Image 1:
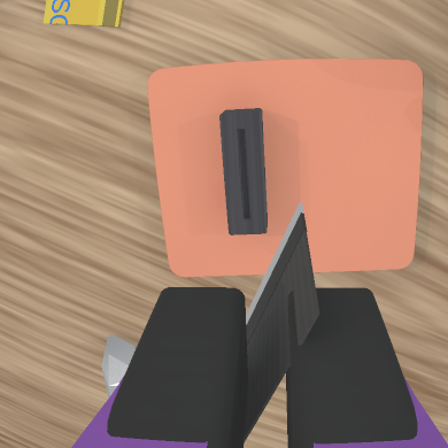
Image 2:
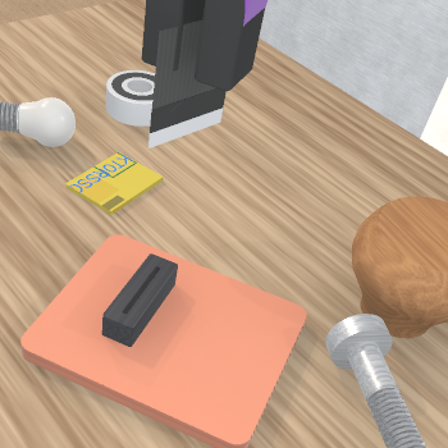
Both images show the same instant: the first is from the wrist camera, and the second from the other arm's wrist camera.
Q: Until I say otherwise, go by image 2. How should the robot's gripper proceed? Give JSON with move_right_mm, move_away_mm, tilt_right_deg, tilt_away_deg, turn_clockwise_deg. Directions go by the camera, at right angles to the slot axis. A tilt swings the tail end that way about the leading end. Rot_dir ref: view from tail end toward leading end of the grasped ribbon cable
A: {"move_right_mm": -6.5, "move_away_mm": 2.8, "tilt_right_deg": 0, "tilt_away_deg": 1, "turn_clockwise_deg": -26}

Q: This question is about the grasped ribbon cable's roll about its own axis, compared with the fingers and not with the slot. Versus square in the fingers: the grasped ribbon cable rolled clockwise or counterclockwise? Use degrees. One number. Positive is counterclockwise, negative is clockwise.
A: -23
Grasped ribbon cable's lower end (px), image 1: (267, 273)
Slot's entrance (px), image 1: (244, 175)
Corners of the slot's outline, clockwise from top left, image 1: (237, 129), (244, 129), (249, 219), (243, 219)
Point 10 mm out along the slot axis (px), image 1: (241, 185)
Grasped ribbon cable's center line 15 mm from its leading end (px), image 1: (265, 333)
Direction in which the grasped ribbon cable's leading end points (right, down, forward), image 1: [0.00, -0.44, 0.90]
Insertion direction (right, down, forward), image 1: [0.00, -0.43, 0.90]
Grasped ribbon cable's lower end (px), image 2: (185, 134)
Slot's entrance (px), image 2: (142, 288)
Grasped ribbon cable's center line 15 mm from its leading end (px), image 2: (193, 75)
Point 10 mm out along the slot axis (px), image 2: (144, 264)
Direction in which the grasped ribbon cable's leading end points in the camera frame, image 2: [-0.09, 0.65, 0.76]
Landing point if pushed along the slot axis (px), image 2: (161, 297)
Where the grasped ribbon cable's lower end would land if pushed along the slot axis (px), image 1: (271, 175)
